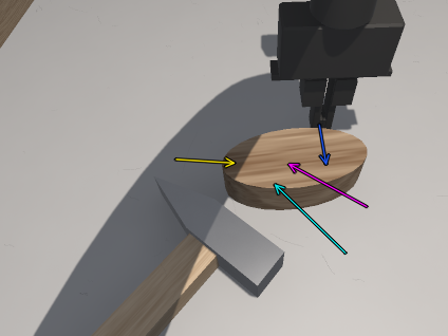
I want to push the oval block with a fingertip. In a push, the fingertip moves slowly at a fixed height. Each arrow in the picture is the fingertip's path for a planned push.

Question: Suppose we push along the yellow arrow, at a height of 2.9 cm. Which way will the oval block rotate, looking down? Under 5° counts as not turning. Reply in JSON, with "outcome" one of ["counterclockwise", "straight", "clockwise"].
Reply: {"outcome": "straight"}
